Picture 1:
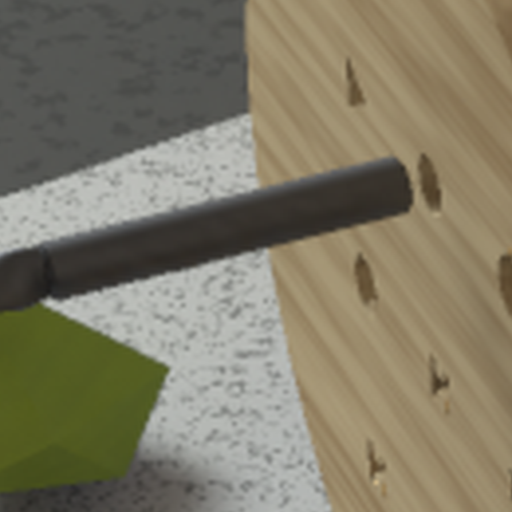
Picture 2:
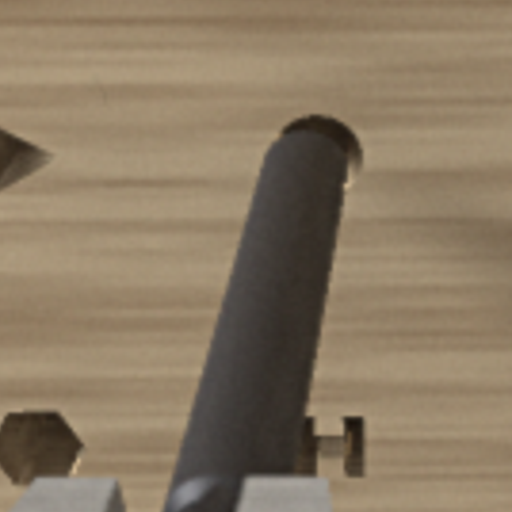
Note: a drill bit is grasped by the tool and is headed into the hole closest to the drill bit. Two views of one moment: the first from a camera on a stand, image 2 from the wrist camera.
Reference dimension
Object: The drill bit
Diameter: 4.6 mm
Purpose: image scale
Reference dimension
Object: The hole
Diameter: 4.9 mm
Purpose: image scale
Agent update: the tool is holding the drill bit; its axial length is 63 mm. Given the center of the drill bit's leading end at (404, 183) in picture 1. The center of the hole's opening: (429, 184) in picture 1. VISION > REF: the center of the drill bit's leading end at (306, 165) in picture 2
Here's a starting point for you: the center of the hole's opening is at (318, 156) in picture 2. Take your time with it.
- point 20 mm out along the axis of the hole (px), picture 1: (178, 239)
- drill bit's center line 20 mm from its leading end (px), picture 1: (153, 245)
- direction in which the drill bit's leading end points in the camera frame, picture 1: [0.89, -0.27, 0.36]
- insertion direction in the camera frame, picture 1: [0.90, -0.24, 0.37]
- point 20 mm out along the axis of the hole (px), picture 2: (266, 363)
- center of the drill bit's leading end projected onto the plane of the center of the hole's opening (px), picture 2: (310, 150)
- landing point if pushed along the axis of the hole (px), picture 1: (427, 178)
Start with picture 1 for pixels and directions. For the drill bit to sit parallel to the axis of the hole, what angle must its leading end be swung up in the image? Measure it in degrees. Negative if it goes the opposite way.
-2
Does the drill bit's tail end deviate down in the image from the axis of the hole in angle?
yes
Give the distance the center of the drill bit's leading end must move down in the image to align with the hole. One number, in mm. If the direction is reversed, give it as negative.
+0.5
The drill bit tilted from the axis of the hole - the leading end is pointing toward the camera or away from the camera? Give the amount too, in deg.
0 deg
